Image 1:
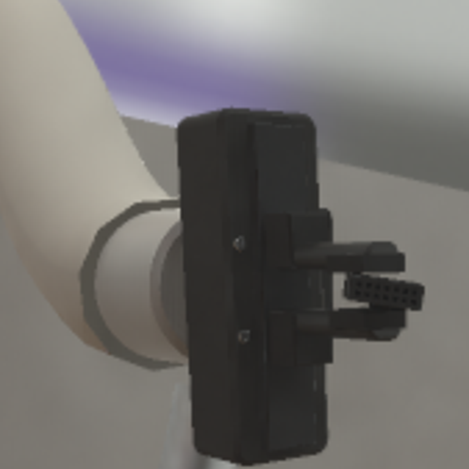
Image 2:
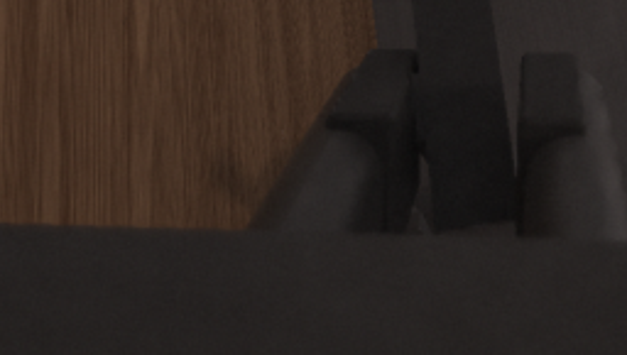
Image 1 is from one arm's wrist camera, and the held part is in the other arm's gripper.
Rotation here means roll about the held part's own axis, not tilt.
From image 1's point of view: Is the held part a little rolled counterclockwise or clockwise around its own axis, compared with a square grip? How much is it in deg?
Clockwise, 10.5°
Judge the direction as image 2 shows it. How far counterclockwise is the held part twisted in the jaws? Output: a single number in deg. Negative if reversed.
10.5
